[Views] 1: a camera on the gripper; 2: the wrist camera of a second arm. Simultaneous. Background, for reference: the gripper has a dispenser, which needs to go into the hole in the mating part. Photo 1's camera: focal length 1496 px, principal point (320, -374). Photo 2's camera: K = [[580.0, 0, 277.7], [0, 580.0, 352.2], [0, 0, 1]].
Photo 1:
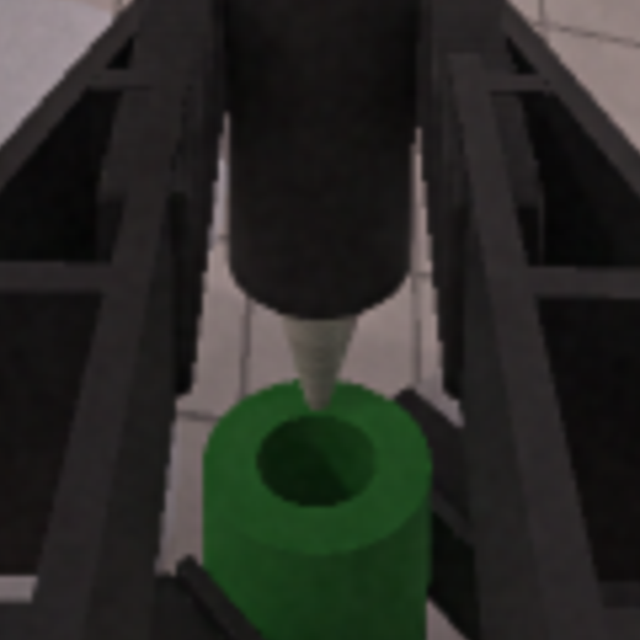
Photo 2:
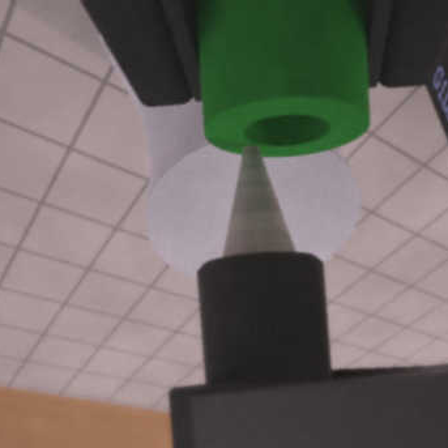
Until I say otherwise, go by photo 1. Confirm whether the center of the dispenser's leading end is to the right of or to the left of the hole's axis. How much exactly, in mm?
0 mm
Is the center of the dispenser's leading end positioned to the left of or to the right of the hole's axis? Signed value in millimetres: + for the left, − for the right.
0
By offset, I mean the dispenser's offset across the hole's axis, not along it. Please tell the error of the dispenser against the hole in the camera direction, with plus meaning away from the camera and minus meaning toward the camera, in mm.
+8 mm
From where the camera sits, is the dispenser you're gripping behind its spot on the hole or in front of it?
Behind
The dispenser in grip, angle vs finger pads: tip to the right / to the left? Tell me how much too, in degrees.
0°
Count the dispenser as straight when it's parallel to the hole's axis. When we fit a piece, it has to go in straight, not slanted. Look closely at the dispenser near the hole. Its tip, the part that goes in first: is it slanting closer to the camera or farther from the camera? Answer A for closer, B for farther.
B
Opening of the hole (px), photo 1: (316, 459)
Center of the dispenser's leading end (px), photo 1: (318, 402)
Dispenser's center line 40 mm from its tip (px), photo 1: (321, 53)
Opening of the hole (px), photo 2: (287, 131)
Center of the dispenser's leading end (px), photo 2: (251, 148)
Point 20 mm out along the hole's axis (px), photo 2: (295, 278)
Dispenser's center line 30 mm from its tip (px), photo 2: (266, 354)
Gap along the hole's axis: 0 mm
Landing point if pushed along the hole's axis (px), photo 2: (251, 146)
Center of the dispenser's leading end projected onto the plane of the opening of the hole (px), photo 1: (318, 403)
